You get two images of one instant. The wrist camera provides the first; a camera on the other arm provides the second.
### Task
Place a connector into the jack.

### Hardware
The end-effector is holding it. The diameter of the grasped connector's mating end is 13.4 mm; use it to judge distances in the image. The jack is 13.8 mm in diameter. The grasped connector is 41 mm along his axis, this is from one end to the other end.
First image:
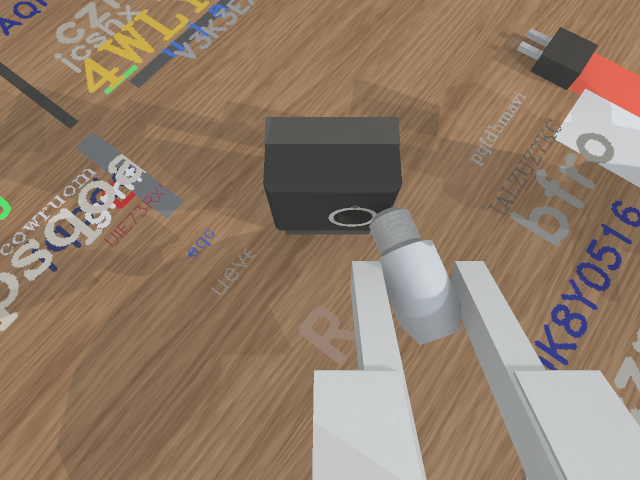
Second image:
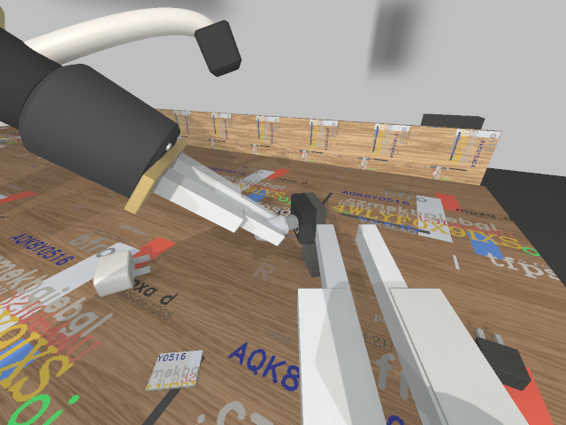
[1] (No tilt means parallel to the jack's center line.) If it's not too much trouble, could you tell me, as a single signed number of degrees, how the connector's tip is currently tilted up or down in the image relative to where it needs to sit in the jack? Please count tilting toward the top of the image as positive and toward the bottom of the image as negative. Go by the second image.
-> +11°

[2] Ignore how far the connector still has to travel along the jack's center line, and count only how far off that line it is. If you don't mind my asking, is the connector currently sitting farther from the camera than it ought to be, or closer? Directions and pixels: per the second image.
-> closer

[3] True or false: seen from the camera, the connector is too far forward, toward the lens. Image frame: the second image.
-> True

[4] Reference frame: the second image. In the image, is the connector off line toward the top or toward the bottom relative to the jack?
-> Toward the top

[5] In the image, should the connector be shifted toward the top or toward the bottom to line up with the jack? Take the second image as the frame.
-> Toward the bottom

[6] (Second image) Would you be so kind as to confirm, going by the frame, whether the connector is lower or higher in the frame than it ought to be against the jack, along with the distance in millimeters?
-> Higher, 4.1 mm

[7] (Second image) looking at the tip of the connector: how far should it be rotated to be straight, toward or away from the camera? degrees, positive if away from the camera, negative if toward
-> -16°

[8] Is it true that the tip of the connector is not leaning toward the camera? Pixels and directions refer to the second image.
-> Yes

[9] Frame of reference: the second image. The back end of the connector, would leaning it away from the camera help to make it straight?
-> Yes
